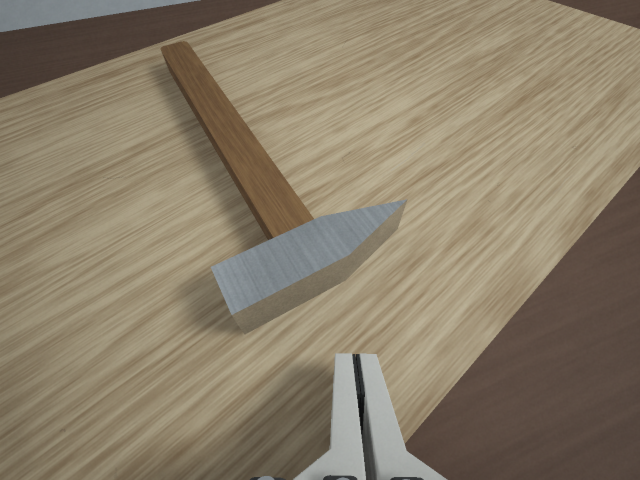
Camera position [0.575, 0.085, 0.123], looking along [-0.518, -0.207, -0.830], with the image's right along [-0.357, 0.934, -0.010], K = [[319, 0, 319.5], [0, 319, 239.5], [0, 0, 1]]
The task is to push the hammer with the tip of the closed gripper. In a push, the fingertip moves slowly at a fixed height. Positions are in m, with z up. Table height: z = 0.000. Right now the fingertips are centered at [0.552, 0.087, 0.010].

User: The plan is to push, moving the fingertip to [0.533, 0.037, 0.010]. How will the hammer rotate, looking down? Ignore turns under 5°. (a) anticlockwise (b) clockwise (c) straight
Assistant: b
